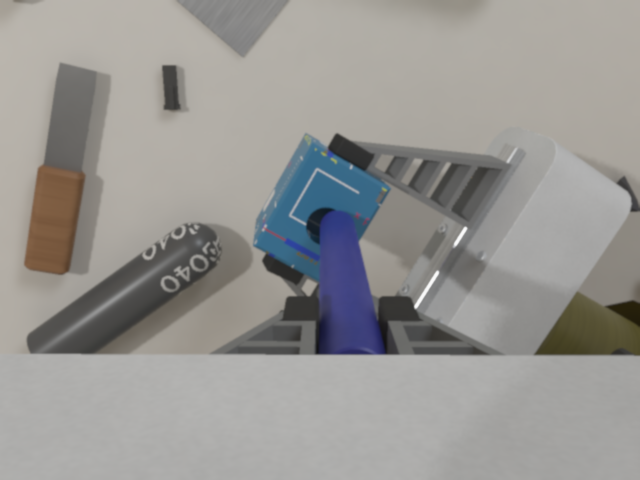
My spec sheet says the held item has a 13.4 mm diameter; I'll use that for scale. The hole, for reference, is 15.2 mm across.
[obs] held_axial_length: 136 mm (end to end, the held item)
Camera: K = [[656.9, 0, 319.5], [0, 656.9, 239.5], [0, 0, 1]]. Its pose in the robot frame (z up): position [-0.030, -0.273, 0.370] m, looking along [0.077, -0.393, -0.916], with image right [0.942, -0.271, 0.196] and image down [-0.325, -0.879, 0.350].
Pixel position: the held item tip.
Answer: (337, 227)
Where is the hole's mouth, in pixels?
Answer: (325, 226)
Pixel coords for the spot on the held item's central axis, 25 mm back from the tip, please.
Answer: (339, 242)
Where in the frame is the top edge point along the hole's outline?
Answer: (325, 207)
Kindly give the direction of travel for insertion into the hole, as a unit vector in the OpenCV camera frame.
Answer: [-0.07, -0.23, 0.97]
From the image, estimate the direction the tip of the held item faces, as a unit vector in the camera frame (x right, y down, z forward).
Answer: [0.00, -0.23, 0.97]
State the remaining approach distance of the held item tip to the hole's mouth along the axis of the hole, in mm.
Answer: Can't tell exactly from nearly end-on: probably 0 to 21 mm. A look from the side would help.
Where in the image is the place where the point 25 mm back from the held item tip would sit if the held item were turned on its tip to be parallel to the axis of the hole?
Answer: (344, 242)
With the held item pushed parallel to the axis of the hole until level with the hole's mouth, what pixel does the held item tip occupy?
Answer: (337, 226)
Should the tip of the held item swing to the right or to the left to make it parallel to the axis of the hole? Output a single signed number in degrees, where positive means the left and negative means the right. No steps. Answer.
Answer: 4
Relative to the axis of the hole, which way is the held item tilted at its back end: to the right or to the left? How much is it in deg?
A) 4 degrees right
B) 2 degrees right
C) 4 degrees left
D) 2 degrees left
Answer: C
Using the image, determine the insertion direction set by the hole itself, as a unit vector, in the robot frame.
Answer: [0.08, -0.16, -0.98]
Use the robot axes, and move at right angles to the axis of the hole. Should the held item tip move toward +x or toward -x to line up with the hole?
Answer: -x
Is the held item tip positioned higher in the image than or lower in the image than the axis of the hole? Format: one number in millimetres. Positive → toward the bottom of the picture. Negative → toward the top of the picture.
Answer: 0.0
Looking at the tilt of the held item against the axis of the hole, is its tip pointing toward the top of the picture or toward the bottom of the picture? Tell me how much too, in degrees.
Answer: 0 degrees
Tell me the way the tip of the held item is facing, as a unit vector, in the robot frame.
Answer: [0.15, -0.18, -0.97]
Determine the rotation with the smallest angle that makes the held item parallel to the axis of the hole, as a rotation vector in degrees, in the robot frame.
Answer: [2, 4, -1]
